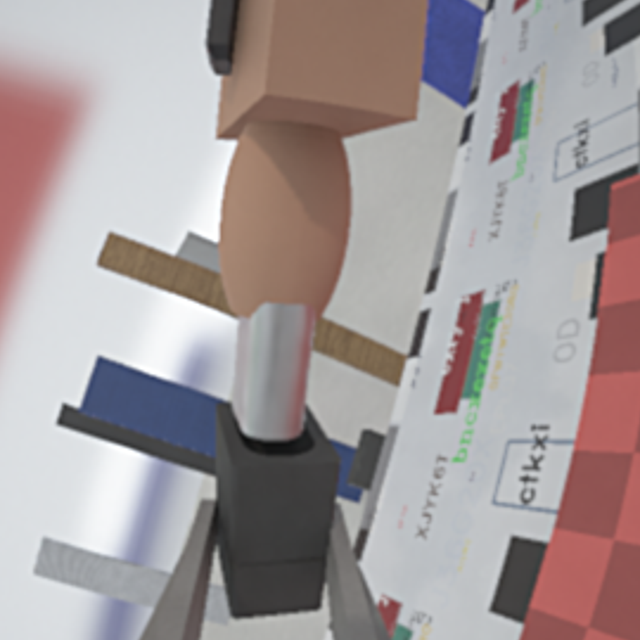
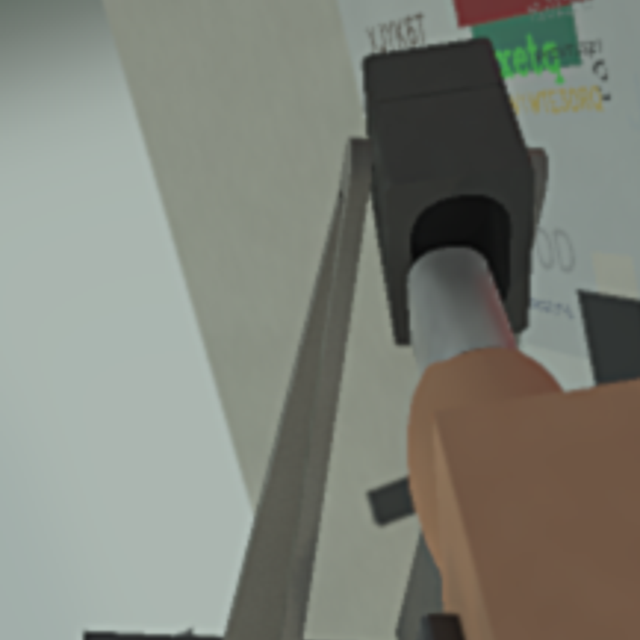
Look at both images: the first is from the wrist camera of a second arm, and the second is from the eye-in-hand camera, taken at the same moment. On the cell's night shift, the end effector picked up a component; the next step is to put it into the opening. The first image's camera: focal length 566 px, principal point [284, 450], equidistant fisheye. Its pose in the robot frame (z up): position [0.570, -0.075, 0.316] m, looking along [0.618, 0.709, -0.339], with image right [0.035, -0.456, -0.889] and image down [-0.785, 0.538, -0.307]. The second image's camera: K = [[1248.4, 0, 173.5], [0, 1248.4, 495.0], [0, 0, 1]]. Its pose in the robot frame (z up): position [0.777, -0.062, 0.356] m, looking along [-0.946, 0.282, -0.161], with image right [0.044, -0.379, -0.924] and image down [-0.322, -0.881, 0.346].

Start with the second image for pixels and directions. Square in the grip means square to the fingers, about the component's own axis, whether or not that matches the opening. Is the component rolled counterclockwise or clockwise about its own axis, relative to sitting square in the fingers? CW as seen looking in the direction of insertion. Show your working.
Across its tip, its midline runs from [410, 310] to [485, 298]
Square in the fingers, that would run from [410, 306] to [485, 303]
So it's rolled about 9° counterclockwise
=> counterclockwise

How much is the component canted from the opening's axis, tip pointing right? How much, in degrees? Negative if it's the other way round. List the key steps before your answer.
Tip at [447, 304]
50 mm back along its center line: [538, 591]
If it were straight, that would be at [514, 610]
The difference has a component of 27.2 px right
At about 10.21 px/mm, that's 27.2 / 10.21 = 2.7 mm
Its rear end leans asin(2.7 / 50) = 3° that way, so its tip points left
=> -3

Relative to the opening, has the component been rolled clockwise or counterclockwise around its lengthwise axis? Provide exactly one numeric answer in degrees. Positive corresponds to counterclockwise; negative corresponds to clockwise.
1

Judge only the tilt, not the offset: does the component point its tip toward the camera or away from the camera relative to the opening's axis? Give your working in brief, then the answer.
Tip at [447, 304]
50 mm back along its center line: [538, 591]
If it were straight, that would be at [514, 610]
The difference has a component of 13.2 px toward the camera
At about 6.01 px/mm, that's 13.2 / 6.01 = 2.2 mm
Its rear end leans asin(2.2 / 50) = 3° that way, so its tip points away from the camera
=> away

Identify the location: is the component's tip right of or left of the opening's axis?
left

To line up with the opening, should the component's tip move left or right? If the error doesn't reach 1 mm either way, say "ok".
right

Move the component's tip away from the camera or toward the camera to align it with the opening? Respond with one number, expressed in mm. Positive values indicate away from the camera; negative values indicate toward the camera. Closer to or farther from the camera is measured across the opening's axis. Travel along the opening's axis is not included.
-3.2
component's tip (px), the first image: [265, 419]
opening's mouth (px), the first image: [273, 429]
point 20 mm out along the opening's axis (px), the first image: [279, 320]
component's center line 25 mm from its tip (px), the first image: [279, 271]
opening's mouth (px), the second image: [460, 262]
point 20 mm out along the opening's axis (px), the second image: [484, 364]
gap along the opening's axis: 3.6 mm
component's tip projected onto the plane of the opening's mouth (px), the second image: [444, 287]
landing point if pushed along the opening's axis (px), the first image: [264, 438]
